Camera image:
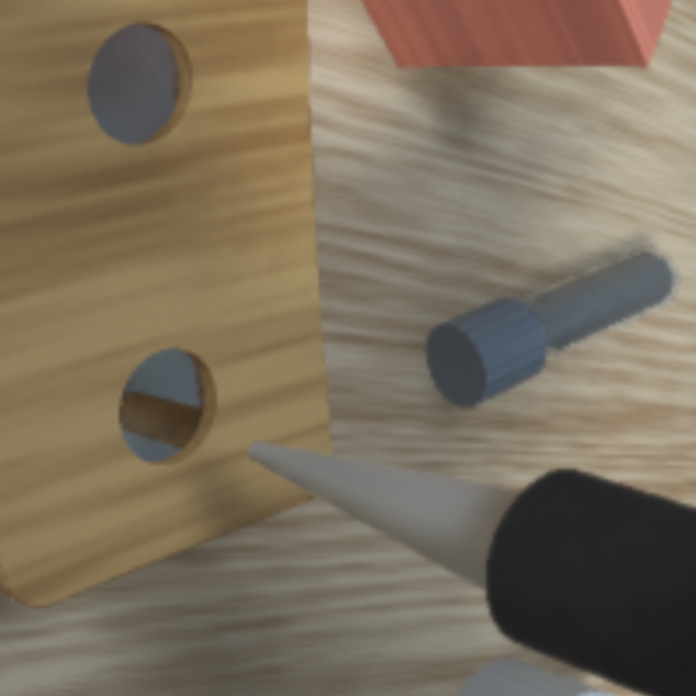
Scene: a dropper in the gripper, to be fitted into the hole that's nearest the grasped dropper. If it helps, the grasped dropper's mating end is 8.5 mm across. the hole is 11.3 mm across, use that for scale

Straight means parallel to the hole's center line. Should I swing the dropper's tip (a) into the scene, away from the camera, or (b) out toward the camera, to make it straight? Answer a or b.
a

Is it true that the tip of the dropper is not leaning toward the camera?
No

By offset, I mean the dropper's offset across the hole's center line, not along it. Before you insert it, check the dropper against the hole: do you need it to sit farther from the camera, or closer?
Farther

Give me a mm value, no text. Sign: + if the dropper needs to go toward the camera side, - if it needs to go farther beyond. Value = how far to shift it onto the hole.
-1

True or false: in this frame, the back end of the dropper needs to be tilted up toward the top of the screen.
True

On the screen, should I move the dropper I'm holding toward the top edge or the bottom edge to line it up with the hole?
top

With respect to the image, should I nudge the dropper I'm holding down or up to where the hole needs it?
up
